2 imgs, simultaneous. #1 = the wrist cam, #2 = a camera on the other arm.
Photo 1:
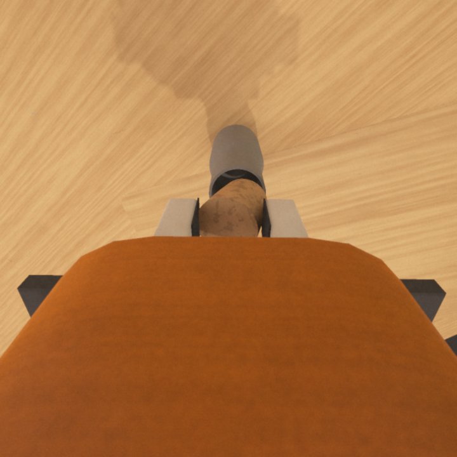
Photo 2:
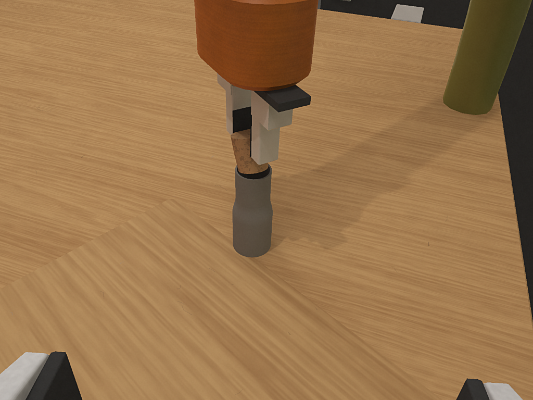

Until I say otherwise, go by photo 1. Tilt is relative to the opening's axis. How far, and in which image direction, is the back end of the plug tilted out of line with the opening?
18° to the left

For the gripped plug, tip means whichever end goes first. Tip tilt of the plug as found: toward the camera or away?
As found, the tip is tilted 2° away from the camera.

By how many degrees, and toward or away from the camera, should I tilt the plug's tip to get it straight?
2 degrees, toward the camera.

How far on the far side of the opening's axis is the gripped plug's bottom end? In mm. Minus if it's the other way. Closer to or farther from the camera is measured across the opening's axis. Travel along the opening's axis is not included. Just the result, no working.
+2.2
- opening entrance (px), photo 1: [237, 194]
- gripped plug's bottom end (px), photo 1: [244, 201]
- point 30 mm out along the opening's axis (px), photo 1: [238, 225]
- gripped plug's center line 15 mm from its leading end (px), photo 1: [234, 215]
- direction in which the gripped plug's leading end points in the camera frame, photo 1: [0.32, -0.48, 0.82]
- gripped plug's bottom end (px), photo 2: [253, 168]
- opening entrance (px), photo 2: [253, 169]
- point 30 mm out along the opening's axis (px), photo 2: [254, 134]
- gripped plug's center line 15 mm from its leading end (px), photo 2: [250, 148]
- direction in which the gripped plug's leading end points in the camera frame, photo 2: [0.11, 0.91, 0.40]
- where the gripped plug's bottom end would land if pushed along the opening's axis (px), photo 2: [253, 172]
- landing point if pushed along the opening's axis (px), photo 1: [244, 197]
